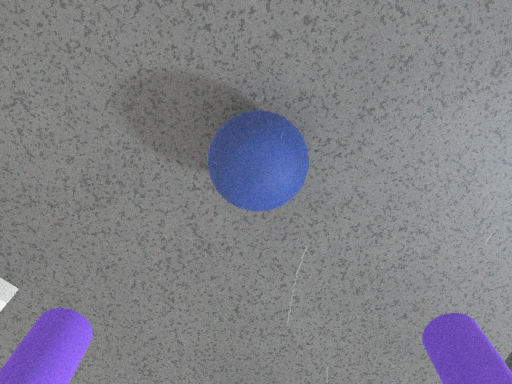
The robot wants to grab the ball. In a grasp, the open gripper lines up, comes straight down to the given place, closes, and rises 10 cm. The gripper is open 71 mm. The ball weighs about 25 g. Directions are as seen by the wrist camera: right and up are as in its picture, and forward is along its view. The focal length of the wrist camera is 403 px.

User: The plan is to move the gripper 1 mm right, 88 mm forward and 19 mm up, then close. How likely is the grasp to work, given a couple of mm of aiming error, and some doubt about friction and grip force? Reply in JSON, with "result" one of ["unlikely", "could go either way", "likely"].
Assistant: {"result": "unlikely"}

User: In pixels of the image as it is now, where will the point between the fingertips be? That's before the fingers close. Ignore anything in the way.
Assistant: (258, 217)
